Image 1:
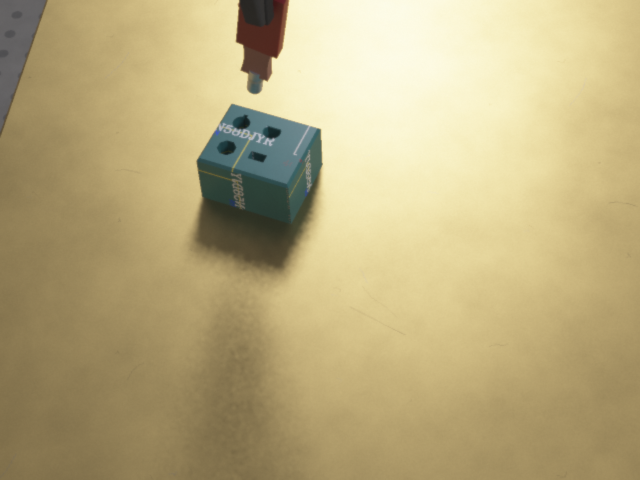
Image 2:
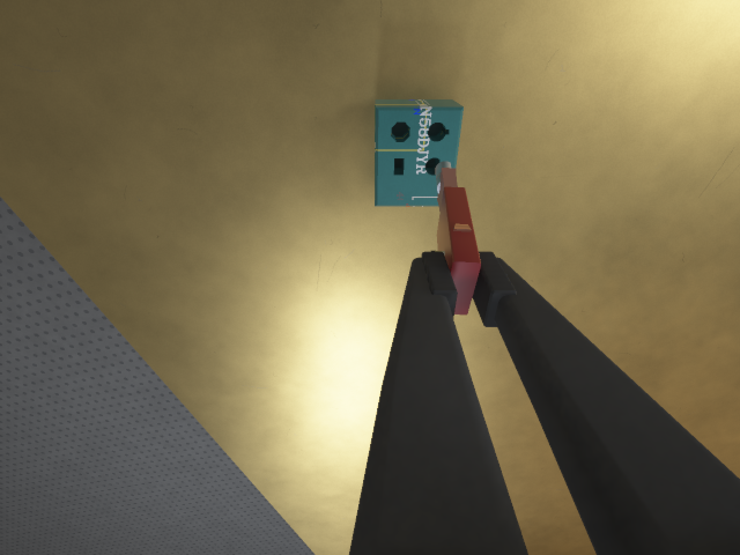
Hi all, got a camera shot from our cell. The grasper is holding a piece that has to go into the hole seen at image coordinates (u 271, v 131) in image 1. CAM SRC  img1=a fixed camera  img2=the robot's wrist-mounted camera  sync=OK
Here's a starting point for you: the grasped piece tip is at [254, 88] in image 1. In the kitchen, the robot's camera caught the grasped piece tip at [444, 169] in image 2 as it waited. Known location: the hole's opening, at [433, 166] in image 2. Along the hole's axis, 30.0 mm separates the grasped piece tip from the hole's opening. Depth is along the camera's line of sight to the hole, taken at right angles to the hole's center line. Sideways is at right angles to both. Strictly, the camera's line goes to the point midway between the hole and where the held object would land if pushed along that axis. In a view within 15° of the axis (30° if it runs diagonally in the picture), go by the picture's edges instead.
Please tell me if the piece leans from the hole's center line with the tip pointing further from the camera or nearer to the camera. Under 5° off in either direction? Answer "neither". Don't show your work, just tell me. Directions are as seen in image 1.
further
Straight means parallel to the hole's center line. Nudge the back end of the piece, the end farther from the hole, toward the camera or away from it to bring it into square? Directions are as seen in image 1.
Away from it
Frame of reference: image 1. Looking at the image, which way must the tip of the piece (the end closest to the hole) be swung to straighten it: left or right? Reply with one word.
right
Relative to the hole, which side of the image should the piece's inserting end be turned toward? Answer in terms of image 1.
Right
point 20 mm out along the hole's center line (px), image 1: [269, 105]
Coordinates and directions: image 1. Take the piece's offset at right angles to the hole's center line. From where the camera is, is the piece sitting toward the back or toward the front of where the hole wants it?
back
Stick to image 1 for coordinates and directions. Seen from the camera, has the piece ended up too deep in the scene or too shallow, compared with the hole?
Too deep
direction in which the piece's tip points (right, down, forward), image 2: [0.09, -0.68, 0.72]
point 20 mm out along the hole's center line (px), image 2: [439, 178]
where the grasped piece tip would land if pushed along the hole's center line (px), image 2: [434, 152]
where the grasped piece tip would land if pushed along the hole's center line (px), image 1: [258, 128]
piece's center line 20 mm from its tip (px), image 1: [257, 64]
